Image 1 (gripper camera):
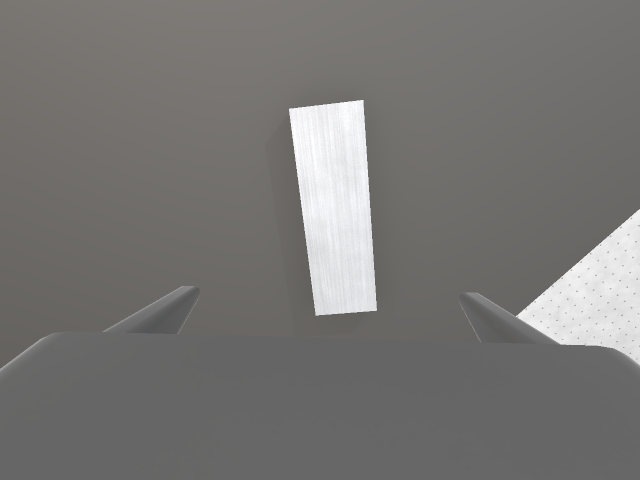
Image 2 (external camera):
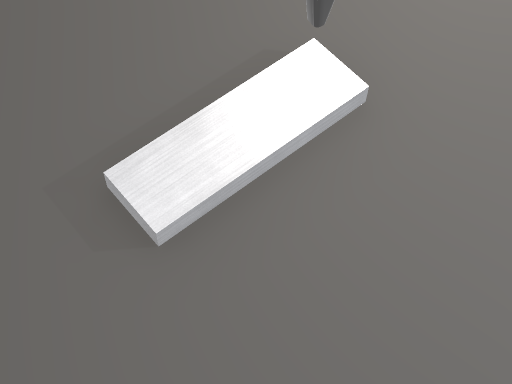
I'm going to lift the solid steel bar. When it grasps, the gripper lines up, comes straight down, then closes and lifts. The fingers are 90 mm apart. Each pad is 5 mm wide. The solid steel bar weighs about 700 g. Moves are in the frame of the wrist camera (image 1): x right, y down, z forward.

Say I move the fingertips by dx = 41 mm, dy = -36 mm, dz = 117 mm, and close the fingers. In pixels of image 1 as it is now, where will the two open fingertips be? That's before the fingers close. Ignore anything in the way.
(318, 214) and (450, 216)

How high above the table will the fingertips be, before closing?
5 mm

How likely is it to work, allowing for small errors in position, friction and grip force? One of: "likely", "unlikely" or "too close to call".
unlikely
